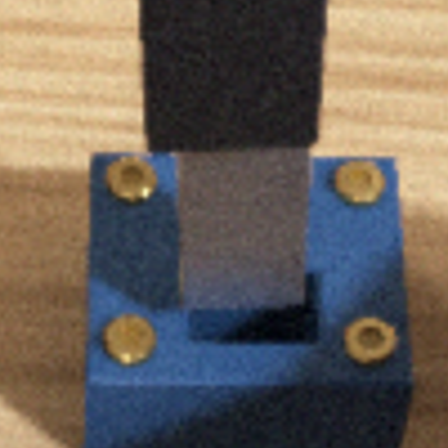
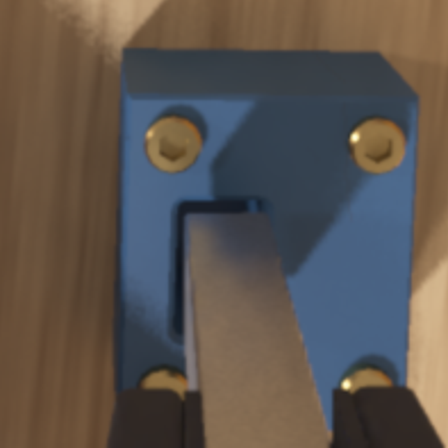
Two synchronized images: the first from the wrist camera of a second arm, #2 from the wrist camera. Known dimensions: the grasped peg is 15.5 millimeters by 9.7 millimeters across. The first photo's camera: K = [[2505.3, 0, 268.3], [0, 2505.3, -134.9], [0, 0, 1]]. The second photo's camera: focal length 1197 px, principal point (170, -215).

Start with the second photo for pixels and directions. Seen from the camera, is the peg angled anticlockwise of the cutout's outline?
Yes
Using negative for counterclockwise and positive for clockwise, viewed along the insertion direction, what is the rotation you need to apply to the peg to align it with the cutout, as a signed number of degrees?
+2°
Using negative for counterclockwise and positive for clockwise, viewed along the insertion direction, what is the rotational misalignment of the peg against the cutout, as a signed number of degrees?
-2°
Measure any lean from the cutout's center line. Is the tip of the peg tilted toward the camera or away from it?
away
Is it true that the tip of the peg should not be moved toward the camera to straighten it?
No
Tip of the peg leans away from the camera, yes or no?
Yes
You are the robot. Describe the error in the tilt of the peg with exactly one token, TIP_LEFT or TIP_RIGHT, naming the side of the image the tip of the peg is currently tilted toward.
TIP_RIGHT
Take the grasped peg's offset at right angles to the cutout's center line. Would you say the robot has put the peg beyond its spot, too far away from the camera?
No
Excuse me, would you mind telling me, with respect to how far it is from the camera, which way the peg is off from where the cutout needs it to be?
Too near the camera
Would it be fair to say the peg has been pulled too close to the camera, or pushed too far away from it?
pulled
